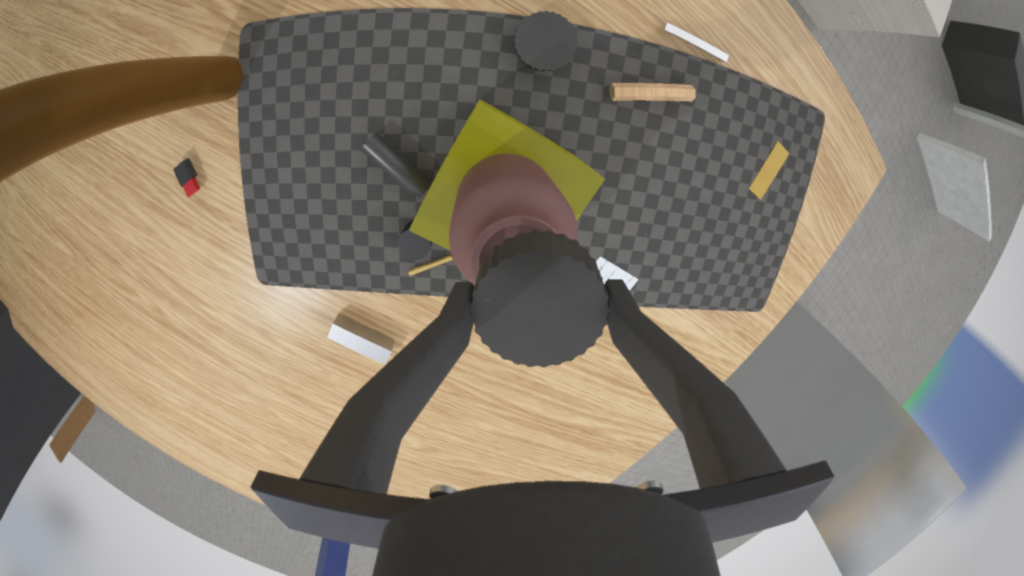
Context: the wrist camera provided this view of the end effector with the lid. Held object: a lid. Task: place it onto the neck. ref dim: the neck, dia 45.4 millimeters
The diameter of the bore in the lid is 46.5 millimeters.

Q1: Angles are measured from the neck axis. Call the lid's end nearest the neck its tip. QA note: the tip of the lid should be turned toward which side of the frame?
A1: Left

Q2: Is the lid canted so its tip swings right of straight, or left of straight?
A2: Right

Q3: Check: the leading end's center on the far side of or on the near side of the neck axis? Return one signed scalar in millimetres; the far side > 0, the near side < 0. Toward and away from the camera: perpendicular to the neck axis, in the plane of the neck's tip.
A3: 2

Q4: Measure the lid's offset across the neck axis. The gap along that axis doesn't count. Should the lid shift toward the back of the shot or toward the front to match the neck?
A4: Toward the front

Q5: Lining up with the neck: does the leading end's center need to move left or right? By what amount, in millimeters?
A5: Left, 6 mm
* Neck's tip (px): (519, 263)
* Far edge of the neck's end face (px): (529, 302)
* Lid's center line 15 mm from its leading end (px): (539, 308)
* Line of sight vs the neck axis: 26°
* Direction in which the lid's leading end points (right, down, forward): [0.02, -0.50, 0.86]
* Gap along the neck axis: 22 mm
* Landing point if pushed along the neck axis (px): (532, 264)
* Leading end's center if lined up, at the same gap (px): (524, 287)
